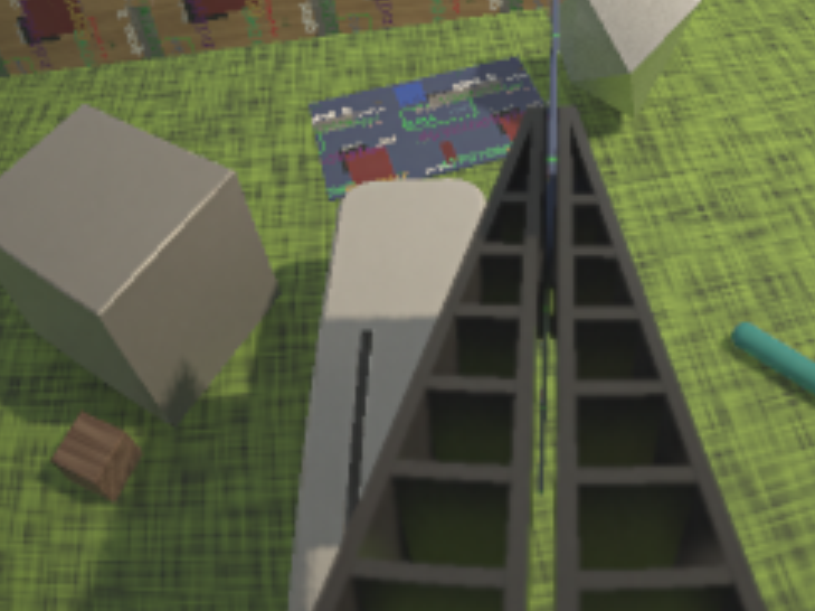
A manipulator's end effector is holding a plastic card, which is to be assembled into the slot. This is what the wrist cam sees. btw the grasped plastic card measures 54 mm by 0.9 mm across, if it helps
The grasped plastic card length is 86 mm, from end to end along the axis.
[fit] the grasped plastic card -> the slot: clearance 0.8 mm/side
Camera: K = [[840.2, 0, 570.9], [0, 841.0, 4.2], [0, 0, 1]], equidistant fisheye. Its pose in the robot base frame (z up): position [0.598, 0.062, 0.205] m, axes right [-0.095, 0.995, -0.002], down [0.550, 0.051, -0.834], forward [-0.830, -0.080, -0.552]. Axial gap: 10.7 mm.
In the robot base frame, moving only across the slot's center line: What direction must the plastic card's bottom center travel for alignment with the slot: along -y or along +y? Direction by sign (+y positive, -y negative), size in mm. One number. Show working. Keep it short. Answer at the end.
Move right ≈ -41.4 mm, along [-0.38, 0.93, 0.00]
Move to the far side ≈ 3.4 mm, along [-0.93, -0.38, 0.00]
y: -41.4 × 0.93 + 3.4 × -0.38 = -39.8 mm
Answer: -39.8
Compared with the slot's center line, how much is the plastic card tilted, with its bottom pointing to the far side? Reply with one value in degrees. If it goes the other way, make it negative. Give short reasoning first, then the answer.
Bottom at (543, 382)
50 mm back along its center line: (548, 221)
If it were straight, that would be at (535, 229)
The difference has a component of 6.1 px to the far side
At about 4.53 px/mm, that's 6.1 / 4.53 = 1.3 mm
Its top leans asin(1.3 / 50) = 1° that way, so its bottom points to the near side
Answer: -1
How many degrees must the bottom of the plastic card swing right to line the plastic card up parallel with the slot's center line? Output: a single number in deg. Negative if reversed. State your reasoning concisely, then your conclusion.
Bottom at (543, 382)
50 mm back along its center line: (548, 221)
If it were straight, that would be at (535, 229)
The difference has a component of 15.5 px right
At about 5.89 px/mm, that's 15.5 / 5.89 = 2.6 mm
Its top leans asin(2.6 / 50) = 3° that way, so its bottom points left
Answer: 3
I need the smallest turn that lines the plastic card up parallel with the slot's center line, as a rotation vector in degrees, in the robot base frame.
[2, 3, 0]
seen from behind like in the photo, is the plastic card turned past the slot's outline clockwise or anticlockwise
clockwise
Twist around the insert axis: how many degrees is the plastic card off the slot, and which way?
4°, clockwise
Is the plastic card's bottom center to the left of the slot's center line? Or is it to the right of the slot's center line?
Right
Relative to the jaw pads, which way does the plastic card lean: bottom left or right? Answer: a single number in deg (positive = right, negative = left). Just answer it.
0
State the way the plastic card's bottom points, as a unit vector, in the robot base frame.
[0.04, -0.04, -1.00]
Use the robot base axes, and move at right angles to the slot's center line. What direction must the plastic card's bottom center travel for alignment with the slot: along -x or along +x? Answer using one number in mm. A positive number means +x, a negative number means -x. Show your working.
Move right ≈ -41.4 mm, along [-0.38, 0.93, 0.00]
Move to the far side ≈ 3.4 mm, along [-0.93, -0.38, 0.00]
x: -41.4 × -0.38 + 3.4 × -0.93 = 12.6 mm
Answer: 12.6
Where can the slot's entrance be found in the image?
(357, 431)
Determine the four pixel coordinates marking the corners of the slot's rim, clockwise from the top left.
(361, 330), (371, 330), (355, 546), (343, 546)
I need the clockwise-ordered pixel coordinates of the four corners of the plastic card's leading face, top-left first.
(543, 290), (547, 290), (543, 489), (538, 488)
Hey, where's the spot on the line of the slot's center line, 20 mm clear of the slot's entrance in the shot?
(338, 386)
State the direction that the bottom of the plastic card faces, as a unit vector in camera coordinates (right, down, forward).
[-0.04, 0.85, 0.52]
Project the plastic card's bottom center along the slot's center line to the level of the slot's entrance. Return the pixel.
(544, 406)
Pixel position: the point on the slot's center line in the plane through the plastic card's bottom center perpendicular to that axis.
(347, 408)
